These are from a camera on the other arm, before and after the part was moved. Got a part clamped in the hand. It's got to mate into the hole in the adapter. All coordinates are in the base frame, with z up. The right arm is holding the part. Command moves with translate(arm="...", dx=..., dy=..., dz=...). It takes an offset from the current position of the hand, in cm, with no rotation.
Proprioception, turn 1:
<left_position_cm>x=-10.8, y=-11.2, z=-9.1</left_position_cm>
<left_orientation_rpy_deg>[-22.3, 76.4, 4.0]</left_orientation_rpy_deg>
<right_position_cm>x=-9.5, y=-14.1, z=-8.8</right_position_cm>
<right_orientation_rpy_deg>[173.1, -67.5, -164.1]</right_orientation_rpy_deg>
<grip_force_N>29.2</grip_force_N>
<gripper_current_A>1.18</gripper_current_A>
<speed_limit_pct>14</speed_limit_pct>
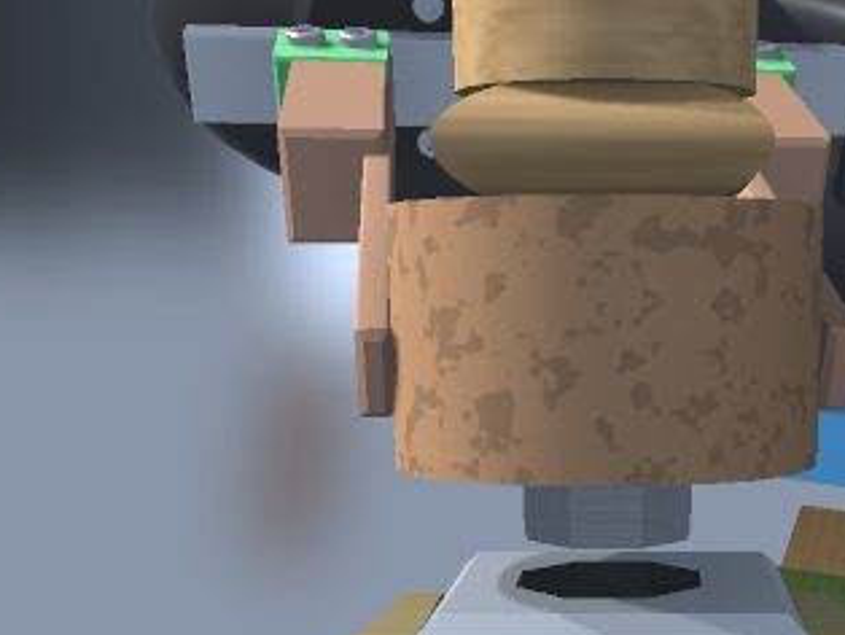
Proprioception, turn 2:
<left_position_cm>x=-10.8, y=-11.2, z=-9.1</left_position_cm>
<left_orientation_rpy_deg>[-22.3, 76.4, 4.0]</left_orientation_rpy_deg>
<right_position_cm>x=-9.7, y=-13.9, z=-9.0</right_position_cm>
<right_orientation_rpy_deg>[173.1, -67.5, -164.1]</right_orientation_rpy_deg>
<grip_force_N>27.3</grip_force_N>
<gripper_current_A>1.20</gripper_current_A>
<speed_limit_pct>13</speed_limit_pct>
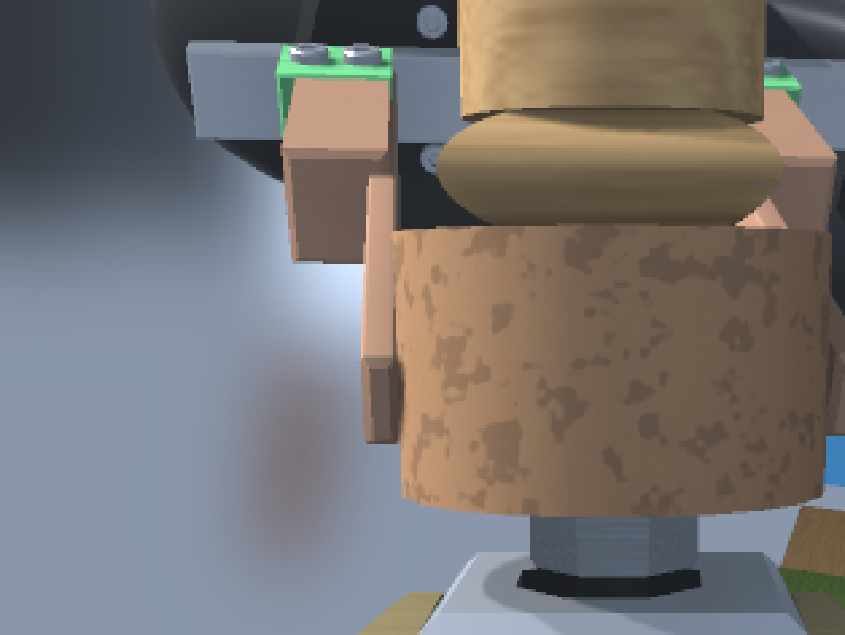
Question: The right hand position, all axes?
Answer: x=-9.7, y=-13.9, z=-9.0

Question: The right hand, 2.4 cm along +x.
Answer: translate(arm="right", dx=2.4, dy=0.0, dz=0.0)
